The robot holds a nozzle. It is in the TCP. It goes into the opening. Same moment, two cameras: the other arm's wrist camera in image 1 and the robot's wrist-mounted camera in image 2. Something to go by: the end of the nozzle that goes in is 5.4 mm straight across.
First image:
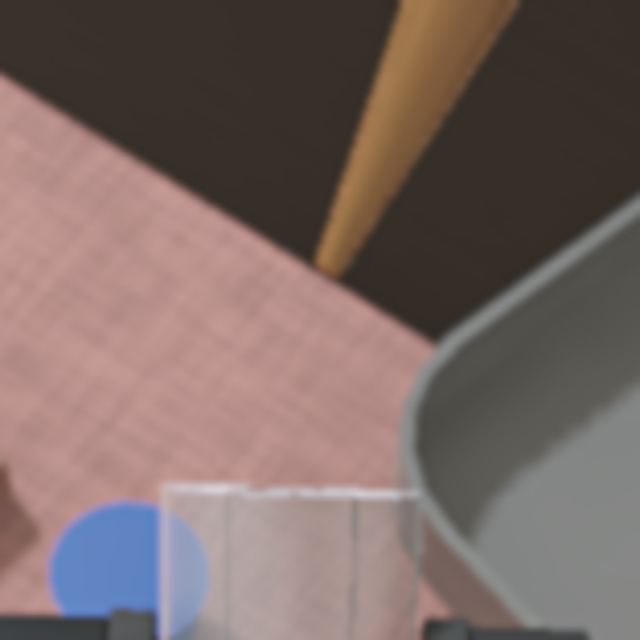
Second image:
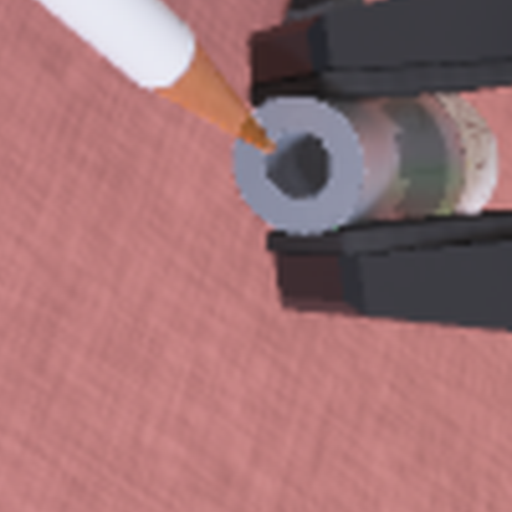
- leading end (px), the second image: x=270, y=148
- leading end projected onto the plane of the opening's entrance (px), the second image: x=291, y=148

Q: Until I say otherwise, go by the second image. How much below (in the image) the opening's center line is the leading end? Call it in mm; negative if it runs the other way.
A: -1.4
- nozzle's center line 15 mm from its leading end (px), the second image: x=182, y=71
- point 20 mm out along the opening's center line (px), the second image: x=251, y=166

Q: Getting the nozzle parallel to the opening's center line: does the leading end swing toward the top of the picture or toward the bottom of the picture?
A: up

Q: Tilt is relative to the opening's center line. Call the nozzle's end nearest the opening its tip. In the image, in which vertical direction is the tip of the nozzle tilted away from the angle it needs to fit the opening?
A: Down
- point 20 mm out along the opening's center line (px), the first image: x=299, y=11
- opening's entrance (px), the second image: x=297, y=164
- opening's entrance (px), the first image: x=292, y=491
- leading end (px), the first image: x=327, y=271
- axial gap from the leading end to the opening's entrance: 9.7 mm

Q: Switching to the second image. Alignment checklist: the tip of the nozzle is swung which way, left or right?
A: right
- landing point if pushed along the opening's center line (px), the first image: x=323, y=492

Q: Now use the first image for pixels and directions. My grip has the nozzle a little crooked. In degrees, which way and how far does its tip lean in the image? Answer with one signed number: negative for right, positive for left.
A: 25°

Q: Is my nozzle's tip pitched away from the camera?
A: No.
